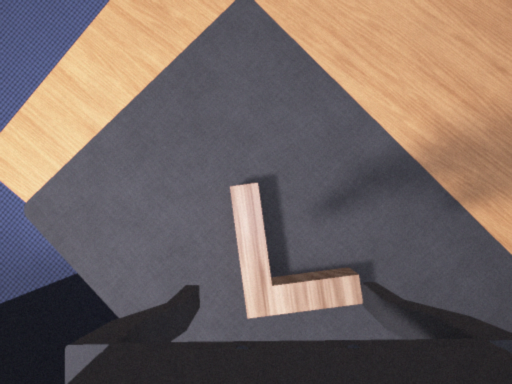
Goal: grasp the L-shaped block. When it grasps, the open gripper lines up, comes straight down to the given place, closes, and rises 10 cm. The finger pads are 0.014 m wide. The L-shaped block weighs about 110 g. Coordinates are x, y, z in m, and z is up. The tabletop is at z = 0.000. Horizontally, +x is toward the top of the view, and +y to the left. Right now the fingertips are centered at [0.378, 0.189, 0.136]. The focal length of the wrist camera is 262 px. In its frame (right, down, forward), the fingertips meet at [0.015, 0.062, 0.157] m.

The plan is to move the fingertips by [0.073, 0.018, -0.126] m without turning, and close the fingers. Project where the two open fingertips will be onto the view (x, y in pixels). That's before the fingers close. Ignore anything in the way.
[210, 186] and [300, 184]

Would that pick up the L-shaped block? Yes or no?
Yes

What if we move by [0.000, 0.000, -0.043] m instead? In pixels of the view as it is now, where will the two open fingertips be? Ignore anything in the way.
[213, 276] and [340, 273]

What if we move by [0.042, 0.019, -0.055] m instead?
[192, 219] and [311, 217]

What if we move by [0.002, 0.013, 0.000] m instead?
[177, 293] and [339, 290]

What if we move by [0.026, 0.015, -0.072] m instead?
[202, 237] and [313, 234]
